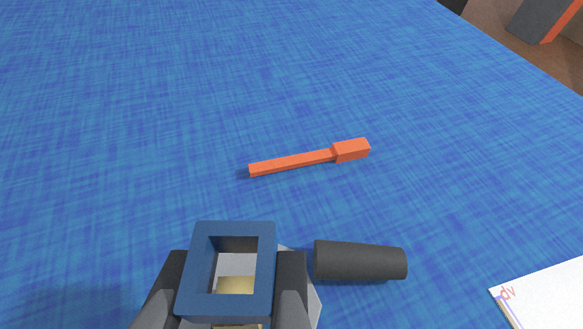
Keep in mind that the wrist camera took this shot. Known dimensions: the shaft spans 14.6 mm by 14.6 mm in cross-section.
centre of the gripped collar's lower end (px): x=237, y=277
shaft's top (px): x=237, y=299
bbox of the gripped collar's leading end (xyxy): [189, 238, 278, 324]
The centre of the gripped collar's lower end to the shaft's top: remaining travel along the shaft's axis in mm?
Hard to tell when looking along the axis: about 0 to 11 mm. A side view would help.
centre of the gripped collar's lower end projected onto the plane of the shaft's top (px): x=239, y=282
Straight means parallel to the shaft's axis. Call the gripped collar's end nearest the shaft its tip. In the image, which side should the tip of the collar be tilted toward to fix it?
Left
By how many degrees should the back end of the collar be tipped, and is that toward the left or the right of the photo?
4°, toward the right.
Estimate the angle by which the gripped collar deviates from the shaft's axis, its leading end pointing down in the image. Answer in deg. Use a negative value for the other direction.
0
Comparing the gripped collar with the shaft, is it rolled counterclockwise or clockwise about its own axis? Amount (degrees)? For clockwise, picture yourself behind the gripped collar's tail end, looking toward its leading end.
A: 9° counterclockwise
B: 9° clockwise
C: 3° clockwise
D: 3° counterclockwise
C
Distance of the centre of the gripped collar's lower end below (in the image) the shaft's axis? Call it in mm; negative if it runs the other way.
-5.2
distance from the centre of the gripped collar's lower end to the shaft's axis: 5.2 mm
